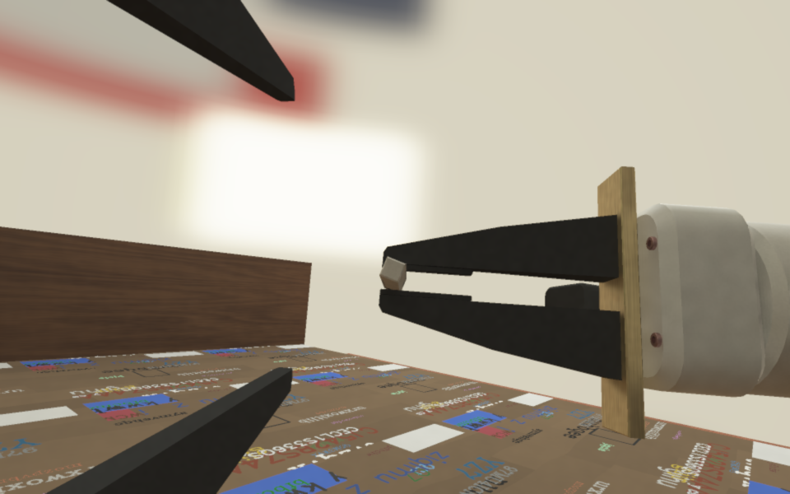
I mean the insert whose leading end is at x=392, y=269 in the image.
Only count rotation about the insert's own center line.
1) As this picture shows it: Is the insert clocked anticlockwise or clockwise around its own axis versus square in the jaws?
Clockwise
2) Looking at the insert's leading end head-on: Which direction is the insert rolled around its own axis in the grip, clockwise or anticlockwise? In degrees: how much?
Clockwise, 18.4 degrees
